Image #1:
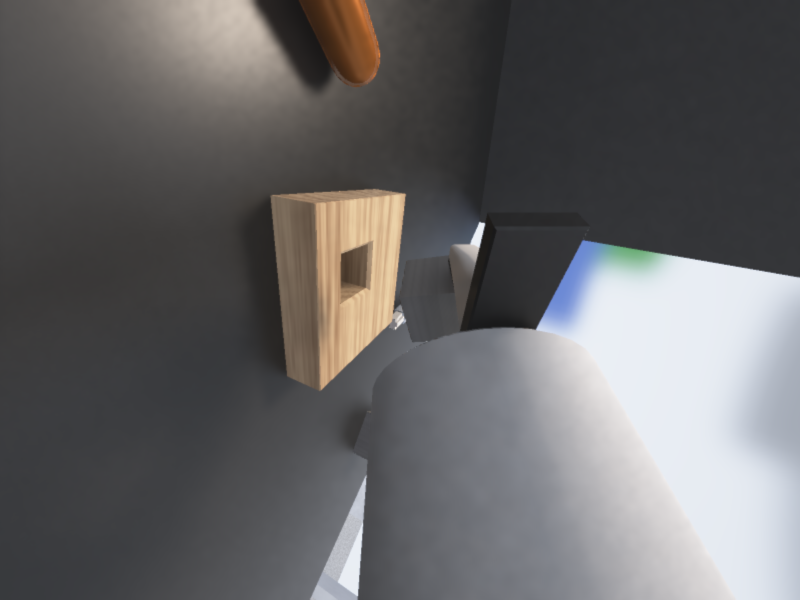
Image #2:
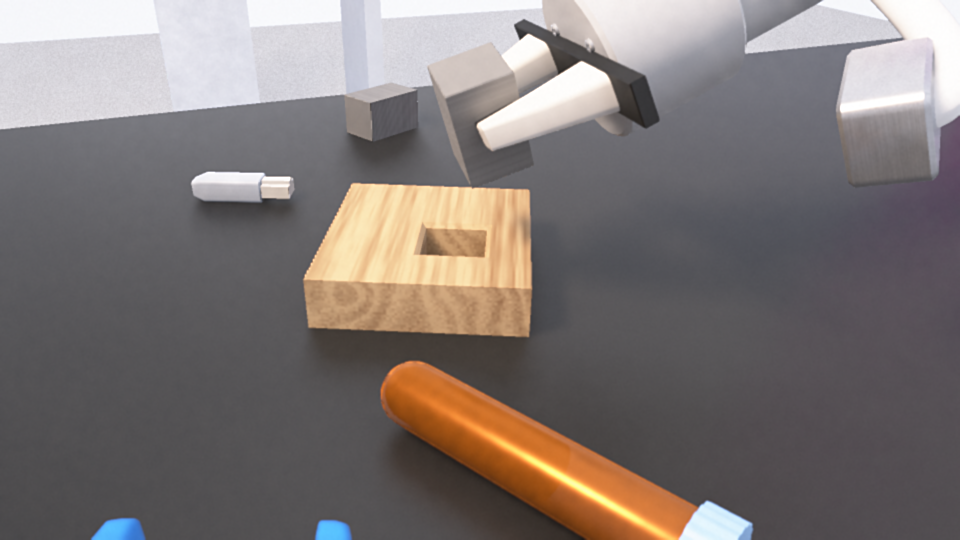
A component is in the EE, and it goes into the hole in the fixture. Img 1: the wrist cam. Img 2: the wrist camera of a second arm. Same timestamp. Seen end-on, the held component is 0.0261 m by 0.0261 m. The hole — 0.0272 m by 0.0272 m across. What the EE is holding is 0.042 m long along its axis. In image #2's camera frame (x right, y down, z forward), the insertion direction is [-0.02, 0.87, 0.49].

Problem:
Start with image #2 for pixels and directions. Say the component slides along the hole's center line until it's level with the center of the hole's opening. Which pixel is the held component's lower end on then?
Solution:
(490, 241)
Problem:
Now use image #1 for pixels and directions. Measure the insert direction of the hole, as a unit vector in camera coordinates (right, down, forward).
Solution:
[-0.91, -0.27, 0.33]
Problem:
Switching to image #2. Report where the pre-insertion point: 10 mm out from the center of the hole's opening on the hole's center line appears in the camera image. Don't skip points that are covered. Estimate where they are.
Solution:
(454, 217)
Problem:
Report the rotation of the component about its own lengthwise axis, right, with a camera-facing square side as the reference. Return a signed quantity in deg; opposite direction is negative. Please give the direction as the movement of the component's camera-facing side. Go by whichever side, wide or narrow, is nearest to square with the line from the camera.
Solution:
+9.4
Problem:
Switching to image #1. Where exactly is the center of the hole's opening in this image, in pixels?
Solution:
(357, 273)
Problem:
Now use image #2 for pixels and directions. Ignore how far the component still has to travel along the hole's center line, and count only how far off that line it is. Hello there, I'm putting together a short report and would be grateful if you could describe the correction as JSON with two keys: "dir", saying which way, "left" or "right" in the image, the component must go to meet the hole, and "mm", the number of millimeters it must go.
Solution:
{"dir": "left", "mm": 16}
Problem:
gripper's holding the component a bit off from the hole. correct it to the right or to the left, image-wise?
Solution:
to the left
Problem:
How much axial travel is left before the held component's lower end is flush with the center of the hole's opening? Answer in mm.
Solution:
37 mm
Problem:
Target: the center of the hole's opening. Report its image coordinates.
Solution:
(454, 239)
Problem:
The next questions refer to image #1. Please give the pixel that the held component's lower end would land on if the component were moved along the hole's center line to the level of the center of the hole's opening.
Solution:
(340, 281)
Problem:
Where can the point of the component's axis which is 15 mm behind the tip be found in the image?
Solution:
(442, 298)
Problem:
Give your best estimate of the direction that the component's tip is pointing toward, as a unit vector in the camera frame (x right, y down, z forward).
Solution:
[-0.97, 0.08, 0.25]
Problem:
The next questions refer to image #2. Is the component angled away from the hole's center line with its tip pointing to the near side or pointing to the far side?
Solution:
Far side
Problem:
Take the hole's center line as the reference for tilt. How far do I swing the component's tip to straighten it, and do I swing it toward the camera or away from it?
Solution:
16.0°, toward the camera
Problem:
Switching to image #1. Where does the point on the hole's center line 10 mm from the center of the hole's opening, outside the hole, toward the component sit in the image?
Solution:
(373, 278)
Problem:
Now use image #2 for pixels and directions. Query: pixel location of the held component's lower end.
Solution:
(493, 160)
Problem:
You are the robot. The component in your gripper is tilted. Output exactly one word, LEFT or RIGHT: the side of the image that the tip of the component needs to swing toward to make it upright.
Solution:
LEFT
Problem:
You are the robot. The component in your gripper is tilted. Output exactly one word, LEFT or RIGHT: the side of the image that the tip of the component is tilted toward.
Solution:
RIGHT
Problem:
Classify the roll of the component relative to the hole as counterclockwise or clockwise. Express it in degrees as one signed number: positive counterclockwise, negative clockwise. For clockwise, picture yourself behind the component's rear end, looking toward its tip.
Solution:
+18.8
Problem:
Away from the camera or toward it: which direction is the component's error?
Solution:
Toward the camera.
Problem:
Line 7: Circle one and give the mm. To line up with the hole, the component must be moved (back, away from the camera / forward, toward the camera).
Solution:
Back, away from the camera, 2 mm
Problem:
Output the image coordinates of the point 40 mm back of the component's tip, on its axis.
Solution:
(470, 73)
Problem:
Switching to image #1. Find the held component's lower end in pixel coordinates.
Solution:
(408, 300)
